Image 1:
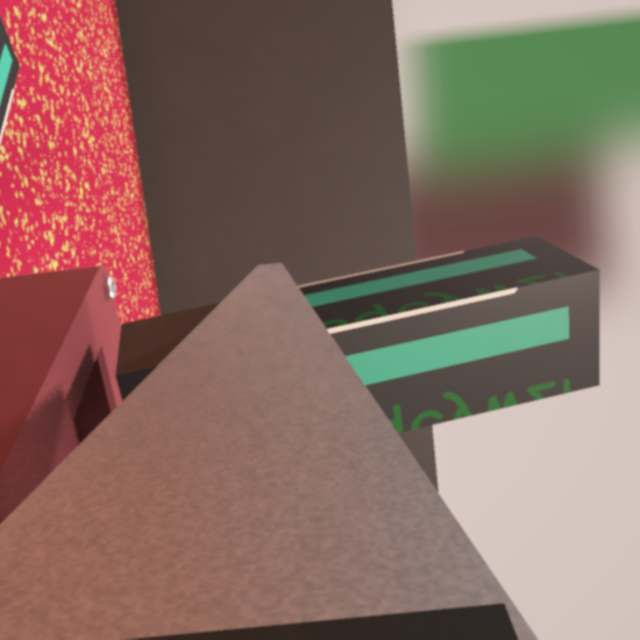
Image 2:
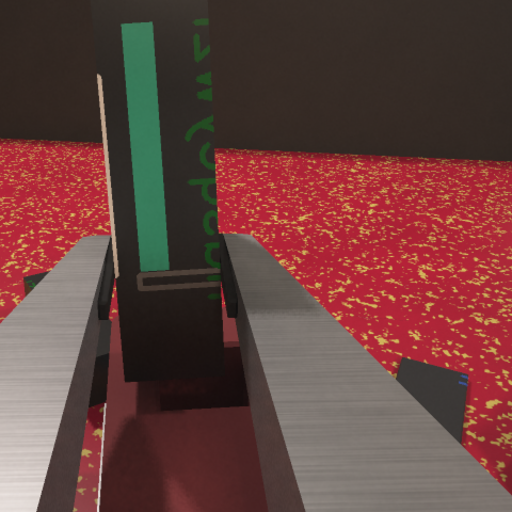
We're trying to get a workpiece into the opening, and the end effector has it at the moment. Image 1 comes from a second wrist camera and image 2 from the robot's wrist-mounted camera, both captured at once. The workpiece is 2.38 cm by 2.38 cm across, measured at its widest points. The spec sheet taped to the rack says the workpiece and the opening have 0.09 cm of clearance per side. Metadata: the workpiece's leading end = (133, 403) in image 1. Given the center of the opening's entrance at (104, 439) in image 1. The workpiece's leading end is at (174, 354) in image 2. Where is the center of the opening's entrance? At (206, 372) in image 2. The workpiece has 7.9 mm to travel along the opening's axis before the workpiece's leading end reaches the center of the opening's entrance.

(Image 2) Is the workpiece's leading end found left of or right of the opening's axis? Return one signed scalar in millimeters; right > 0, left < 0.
-8
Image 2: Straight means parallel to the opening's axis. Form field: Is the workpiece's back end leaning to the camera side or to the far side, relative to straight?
The back end leans 7° to the far side.
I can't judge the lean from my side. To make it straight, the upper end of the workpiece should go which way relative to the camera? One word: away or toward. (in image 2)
toward
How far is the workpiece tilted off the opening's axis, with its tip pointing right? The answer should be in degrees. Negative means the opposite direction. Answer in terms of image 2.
3
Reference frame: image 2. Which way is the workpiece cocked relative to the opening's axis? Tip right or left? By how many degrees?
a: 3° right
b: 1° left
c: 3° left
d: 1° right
a
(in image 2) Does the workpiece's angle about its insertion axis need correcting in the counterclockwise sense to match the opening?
Yes.
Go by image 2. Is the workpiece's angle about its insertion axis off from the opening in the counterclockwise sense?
No.
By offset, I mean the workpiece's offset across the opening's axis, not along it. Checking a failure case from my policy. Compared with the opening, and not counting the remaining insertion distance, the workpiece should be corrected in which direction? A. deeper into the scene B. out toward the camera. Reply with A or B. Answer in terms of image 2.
A
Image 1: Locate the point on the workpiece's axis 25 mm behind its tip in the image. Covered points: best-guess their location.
(263, 374)
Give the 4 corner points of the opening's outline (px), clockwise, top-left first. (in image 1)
(101, 351), (126, 454), (107, 535), (76, 421)
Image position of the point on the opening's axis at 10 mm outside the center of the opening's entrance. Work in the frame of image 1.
(155, 433)
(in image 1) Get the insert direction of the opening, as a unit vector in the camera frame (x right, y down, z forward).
[-0.99, 0.12, -0.02]
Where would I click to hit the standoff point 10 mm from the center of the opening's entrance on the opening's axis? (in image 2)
(206, 340)
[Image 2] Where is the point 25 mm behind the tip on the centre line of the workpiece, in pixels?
(168, 262)
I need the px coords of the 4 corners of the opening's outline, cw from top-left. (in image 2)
(156, 347), (245, 342), (264, 402), (160, 407)
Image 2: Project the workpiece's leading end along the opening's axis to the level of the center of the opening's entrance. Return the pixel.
(174, 380)
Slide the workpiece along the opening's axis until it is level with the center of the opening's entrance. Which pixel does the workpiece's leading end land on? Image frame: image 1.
(92, 409)
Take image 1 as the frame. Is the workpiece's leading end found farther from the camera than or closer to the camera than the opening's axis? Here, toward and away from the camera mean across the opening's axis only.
Closer
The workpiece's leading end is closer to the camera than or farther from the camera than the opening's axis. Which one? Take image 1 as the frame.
Closer
